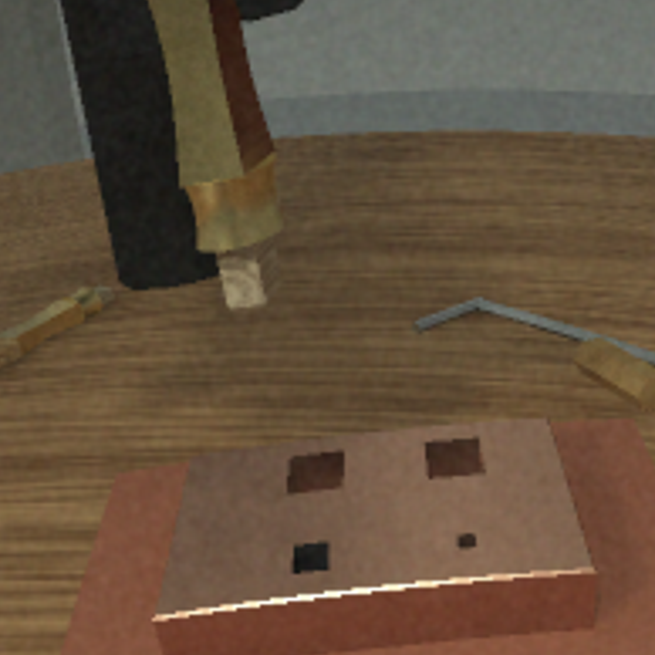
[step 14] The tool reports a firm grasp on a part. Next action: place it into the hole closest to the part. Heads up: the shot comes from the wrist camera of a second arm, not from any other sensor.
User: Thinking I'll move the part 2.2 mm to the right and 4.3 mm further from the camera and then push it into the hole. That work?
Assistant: No. Swing the part's upper end 3.2° to the right, pivoting on its tip. Twist it 12.3° anticlockwise, as seen from its upper end. Then make that move, and slide it straight in.
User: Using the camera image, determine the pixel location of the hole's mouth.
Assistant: x=311, y=557
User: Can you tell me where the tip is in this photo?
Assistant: x=255, y=296
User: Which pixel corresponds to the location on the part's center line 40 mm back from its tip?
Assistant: x=202, y=35
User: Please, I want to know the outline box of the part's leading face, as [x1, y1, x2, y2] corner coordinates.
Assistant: [229, 284, 281, 309]
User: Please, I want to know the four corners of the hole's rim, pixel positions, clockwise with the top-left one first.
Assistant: x=293, y=545, x=329, y=541, x=329, y=569, x=291, y=574
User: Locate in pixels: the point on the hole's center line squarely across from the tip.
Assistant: x=269, y=285
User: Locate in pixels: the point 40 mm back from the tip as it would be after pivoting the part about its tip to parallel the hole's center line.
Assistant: x=219, y=32
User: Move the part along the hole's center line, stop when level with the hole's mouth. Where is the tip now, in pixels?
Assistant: x=300, y=573
